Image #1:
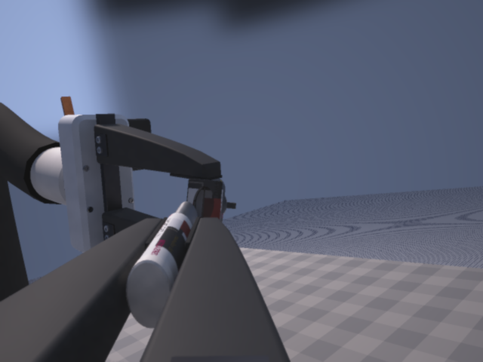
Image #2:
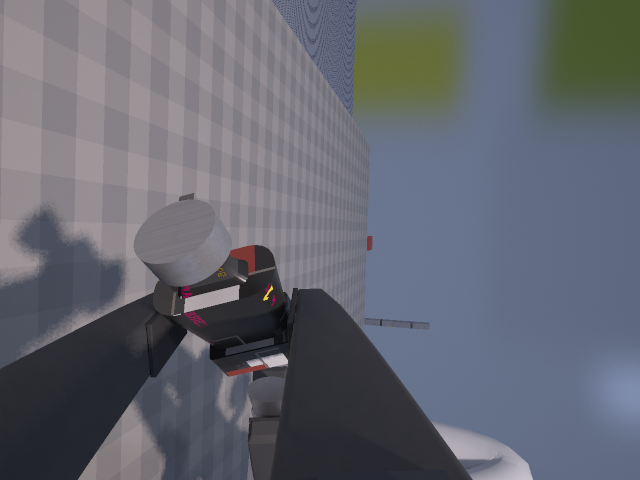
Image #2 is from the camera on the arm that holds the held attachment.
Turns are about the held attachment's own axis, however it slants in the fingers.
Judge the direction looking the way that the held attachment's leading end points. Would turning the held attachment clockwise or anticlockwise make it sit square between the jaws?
clockwise
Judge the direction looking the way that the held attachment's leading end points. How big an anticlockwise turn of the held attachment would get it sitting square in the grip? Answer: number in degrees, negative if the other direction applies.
-5.3
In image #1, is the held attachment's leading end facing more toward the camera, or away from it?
toward
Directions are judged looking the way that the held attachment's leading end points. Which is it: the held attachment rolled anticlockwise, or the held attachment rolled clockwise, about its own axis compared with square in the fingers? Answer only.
anticlockwise
